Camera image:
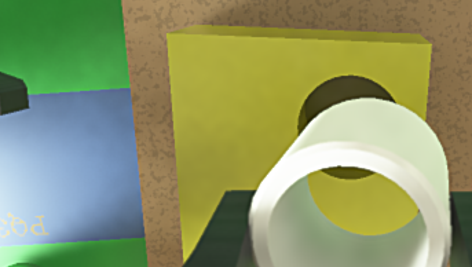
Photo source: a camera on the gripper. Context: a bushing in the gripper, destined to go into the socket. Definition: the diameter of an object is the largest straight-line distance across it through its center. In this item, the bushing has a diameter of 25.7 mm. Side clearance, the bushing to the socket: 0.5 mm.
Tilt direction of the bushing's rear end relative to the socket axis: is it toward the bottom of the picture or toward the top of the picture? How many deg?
Down, 1°
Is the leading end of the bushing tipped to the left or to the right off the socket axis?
Right
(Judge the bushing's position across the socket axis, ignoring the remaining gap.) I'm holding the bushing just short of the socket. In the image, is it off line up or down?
up
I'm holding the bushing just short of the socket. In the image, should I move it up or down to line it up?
down
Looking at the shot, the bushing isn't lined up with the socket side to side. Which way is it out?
Right
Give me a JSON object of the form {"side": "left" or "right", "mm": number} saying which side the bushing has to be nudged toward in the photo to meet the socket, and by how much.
{"side": "left", "mm": 3.4}
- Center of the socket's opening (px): (349, 129)
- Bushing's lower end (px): (368, 178)
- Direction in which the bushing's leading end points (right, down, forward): [0.12, -0.41, 0.90]
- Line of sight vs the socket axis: 12°
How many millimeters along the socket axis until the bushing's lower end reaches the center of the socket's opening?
Unclear when looking along the axis: about 49 to 67 mm. A look from the side would help.
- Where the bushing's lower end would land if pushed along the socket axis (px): (363, 108)
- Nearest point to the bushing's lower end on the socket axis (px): (347, 208)
